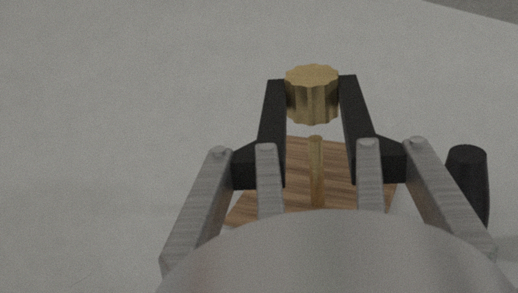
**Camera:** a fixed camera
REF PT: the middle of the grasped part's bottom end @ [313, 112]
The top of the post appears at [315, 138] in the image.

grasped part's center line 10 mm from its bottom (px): [312, 90]
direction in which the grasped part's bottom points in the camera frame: [0.09, 0.84, 0.53]
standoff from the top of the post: 8.9 mm
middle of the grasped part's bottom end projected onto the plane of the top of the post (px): [313, 131]
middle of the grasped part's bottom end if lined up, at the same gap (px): [314, 119]
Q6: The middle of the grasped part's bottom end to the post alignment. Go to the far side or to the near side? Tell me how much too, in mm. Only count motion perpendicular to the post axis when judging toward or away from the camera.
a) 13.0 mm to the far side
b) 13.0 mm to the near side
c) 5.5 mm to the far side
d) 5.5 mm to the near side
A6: d
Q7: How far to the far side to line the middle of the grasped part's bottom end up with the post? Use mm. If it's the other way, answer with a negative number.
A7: -5.5
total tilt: 1°
